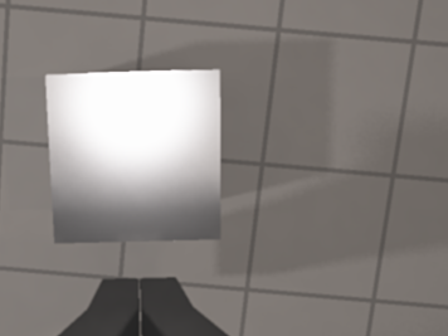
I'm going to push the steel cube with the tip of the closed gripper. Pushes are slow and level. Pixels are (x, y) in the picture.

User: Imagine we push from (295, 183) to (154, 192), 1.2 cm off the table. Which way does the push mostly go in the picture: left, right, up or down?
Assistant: left

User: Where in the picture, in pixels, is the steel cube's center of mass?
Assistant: (134, 149)

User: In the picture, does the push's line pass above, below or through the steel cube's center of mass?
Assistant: Below it

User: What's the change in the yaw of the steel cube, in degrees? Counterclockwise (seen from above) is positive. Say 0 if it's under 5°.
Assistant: -21
